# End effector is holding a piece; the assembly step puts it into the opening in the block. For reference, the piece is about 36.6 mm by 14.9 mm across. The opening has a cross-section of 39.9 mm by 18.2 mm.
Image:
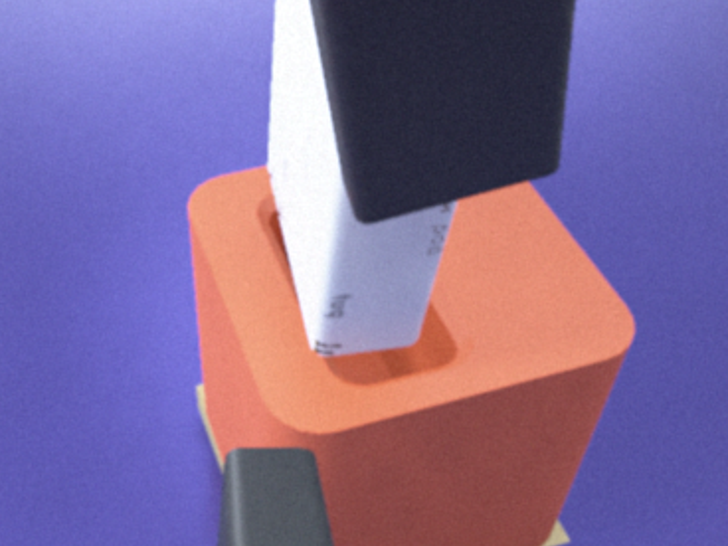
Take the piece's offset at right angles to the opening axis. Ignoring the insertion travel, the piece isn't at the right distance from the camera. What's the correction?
Move it farther from the camera.
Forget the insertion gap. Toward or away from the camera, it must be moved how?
Away from the camera
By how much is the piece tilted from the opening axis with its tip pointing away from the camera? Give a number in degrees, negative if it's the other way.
7
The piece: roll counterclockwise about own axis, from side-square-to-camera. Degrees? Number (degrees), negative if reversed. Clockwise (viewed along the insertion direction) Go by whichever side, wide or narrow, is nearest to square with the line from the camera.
19
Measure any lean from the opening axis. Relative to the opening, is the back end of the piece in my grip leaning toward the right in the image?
Yes
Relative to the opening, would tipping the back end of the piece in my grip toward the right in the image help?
No
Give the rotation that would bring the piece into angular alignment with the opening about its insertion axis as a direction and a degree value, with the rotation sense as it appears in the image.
anticlockwise 8 deg
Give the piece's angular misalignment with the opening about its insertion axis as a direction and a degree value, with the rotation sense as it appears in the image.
clockwise 8 deg
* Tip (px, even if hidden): [338, 248]
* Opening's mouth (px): [357, 271]
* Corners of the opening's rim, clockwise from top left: [262, 202], [364, 180], [468, 351], [349, 382]
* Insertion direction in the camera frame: [0.04, 0.68, 0.73]
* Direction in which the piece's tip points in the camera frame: [0.00, 0.58, 0.81]
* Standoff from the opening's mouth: 10 mm
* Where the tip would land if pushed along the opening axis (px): [335, 294]
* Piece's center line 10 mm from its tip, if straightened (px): [341, 196]
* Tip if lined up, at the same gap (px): [361, 225]
